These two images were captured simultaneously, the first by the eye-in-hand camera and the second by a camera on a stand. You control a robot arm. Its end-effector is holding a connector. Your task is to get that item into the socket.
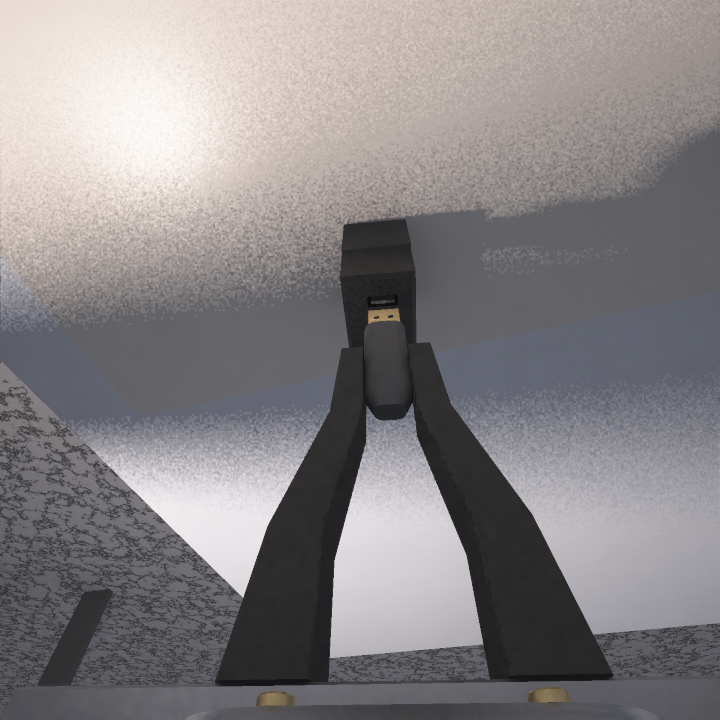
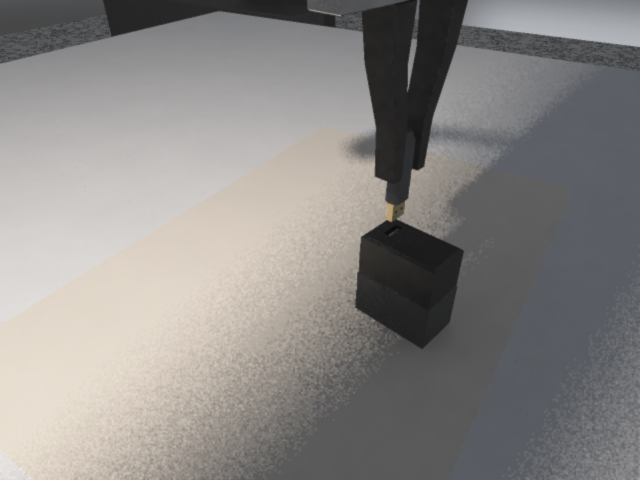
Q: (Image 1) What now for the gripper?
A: It's lined up and straight, so push it straight in.
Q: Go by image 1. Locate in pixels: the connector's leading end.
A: [383, 314]
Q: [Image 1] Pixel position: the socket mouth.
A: [382, 301]
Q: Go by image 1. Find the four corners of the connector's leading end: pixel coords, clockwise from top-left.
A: [367, 310], [398, 308], [399, 317], [368, 320]
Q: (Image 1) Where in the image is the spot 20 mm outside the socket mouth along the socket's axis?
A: [384, 327]
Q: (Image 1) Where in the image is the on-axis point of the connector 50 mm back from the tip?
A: [389, 402]
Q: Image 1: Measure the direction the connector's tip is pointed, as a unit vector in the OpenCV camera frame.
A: [0.01, -0.61, 0.79]
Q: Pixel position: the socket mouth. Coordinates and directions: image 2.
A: [392, 230]
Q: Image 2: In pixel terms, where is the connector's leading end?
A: [394, 216]
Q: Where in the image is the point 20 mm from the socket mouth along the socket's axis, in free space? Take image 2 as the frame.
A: [396, 202]
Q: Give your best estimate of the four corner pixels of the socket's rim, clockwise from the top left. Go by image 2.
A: [383, 233], [395, 224], [402, 228], [390, 236]
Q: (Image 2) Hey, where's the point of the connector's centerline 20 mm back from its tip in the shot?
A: [398, 187]
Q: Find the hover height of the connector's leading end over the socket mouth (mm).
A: 9.9 mm
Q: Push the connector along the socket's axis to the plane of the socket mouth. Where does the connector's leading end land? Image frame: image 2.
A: [393, 230]
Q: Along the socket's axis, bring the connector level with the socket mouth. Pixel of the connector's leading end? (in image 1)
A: [382, 301]
